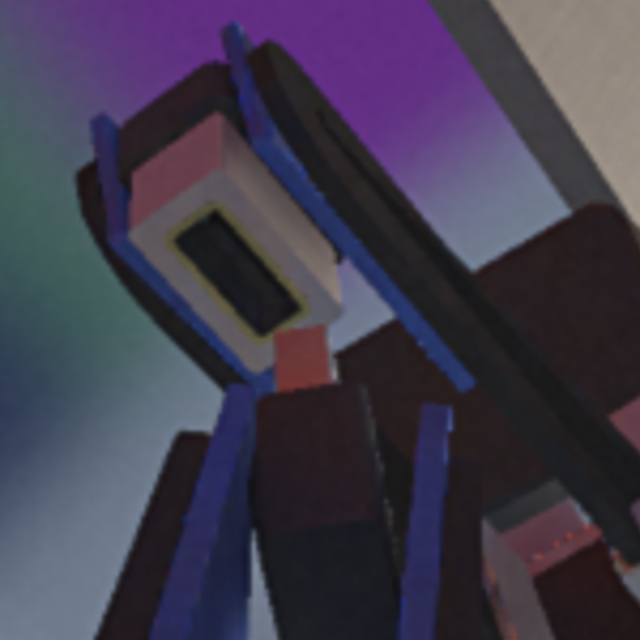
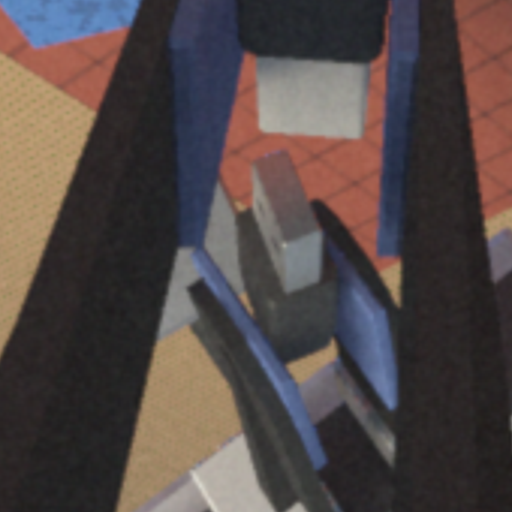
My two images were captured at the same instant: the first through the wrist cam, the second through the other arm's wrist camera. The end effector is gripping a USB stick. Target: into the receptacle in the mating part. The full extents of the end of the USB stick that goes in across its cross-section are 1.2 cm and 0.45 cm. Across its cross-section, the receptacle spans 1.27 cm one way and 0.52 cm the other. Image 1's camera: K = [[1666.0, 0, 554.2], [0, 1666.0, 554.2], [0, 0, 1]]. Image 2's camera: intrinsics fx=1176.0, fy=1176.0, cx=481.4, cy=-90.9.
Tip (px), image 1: [312, 391]
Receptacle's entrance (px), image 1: [239, 275]
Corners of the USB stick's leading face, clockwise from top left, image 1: [271, 331], [326, 322], [351, 448], [298, 456]
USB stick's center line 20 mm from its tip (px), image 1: [325, 519]
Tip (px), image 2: [285, 194]
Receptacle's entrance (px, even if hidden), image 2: [321, 65]
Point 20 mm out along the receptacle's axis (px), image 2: [320, 170]
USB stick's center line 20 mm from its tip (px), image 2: [287, 276]
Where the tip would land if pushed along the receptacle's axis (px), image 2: [283, 97]
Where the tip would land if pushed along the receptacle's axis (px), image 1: [300, 290]
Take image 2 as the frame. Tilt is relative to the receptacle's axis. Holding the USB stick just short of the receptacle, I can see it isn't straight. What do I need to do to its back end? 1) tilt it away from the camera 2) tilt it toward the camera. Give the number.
2
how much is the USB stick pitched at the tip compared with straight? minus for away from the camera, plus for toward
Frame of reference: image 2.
+2°
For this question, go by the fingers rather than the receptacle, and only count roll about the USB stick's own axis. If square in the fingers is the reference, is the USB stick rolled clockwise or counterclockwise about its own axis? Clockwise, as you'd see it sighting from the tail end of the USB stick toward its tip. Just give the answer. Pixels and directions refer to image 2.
Counterclockwise
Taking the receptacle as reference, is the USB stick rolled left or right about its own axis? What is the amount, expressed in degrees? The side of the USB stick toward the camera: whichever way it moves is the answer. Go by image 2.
Right, 27°
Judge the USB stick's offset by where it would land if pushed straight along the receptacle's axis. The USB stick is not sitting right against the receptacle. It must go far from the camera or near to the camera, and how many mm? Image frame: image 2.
Far from the camera, by 4.1 mm.
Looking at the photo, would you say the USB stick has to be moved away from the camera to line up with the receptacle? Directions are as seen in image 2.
Yes
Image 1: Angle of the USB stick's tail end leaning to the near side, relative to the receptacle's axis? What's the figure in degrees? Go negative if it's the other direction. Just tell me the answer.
2
